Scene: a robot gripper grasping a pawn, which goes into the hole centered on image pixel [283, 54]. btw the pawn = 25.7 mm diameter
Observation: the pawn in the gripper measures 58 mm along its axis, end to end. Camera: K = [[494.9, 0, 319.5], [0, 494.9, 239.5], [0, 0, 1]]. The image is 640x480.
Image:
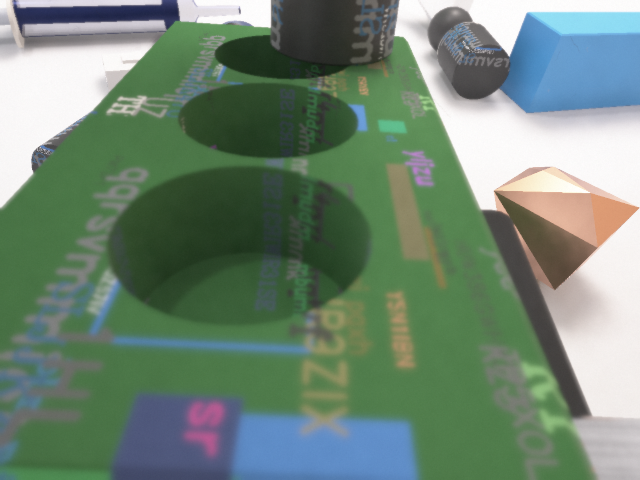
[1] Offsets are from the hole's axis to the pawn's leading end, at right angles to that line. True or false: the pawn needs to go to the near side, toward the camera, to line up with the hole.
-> True
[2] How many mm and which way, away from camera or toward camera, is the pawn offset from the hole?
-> 6 mm away from the camera.
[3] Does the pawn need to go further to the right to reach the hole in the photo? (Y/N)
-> N
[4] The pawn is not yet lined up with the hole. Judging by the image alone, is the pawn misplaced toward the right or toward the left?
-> Toward the right
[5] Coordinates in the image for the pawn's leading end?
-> [331, 46]
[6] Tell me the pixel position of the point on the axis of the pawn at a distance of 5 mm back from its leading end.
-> [333, 21]
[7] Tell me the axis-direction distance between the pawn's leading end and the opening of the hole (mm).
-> 1 mm
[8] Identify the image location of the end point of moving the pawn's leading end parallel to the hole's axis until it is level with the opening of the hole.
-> [331, 49]
